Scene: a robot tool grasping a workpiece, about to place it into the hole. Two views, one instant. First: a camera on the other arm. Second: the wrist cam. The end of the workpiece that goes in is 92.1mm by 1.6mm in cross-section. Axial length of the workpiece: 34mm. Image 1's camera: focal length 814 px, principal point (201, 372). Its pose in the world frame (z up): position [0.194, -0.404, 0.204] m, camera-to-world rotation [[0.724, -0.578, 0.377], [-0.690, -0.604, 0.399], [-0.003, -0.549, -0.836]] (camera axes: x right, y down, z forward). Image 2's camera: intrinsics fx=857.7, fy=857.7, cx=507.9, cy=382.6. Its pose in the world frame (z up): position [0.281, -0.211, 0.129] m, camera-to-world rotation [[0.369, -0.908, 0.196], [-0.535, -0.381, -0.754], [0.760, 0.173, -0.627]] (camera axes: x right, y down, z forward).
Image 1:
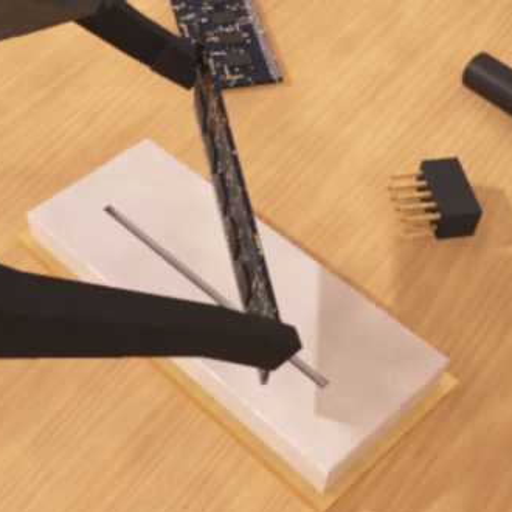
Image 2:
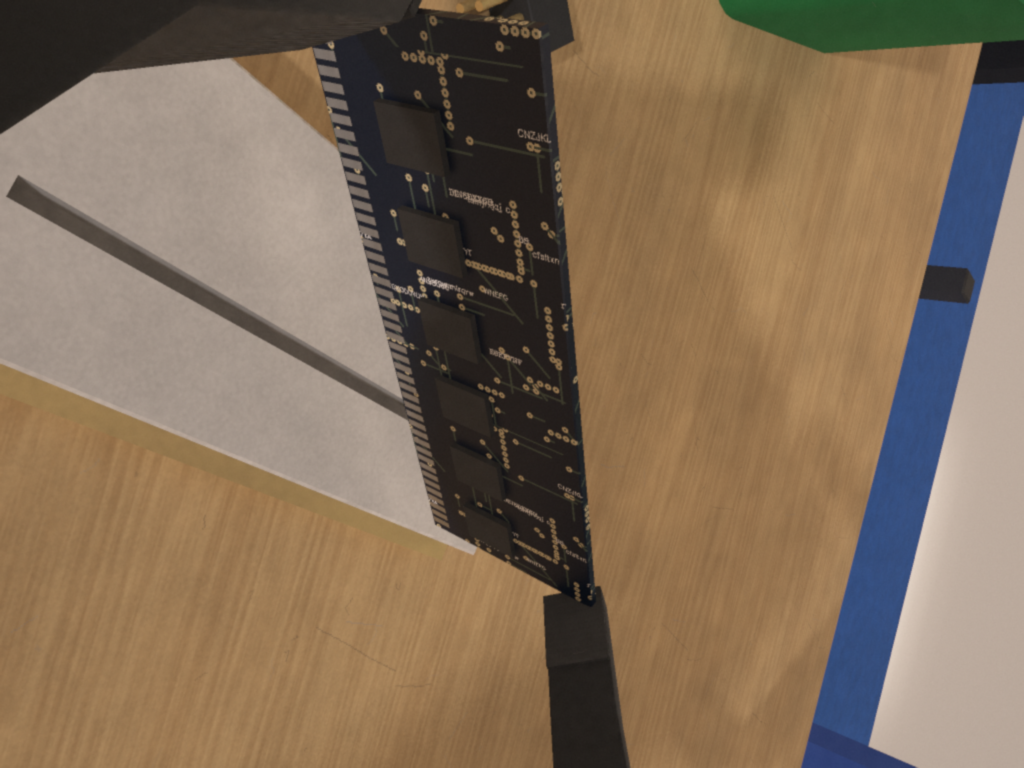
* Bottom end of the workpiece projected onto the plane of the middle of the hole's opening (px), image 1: (225, 276)
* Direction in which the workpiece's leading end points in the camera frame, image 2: [-0.79, -0.32, 0.52]
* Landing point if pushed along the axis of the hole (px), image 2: (314, 305)
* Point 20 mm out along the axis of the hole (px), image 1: (207, 243)
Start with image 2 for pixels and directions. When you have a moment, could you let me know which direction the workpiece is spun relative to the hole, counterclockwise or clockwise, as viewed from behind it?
Clockwise
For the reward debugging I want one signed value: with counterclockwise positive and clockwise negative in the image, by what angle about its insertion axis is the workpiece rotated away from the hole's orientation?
-32.2°
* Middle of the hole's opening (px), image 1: (207, 289)
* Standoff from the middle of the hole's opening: 17.3 mm
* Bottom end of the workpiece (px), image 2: (385, 318)
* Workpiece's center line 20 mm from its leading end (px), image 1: (232, 194)
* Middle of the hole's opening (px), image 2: (294, 346)
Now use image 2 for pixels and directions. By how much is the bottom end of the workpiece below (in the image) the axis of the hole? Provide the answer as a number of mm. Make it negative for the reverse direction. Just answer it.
-7.2
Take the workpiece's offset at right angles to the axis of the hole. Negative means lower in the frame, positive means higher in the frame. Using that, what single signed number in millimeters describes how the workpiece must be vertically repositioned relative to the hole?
-7.2 mm
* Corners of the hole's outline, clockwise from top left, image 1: (104, 210), (111, 206), (327, 380), (319, 387)
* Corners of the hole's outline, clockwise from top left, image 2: (26, 179), (462, 433), (456, 447), (13, 201)
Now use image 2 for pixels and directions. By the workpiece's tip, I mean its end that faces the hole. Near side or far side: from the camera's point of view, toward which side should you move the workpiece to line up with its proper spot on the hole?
Near side
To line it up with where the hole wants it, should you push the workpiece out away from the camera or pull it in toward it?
Pull in
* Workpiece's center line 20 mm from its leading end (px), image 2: (489, 359)
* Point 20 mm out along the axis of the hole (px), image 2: (377, 366)
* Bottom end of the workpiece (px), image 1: (227, 236)
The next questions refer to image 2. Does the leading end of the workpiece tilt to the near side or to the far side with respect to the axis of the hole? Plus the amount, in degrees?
Near side, 7.0°
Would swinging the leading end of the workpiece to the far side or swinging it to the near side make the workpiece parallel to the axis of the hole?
Far side
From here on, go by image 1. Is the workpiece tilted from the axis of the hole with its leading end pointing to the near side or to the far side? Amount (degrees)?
Far side, 10.1°
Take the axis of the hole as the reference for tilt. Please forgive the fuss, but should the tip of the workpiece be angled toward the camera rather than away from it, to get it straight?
Yes
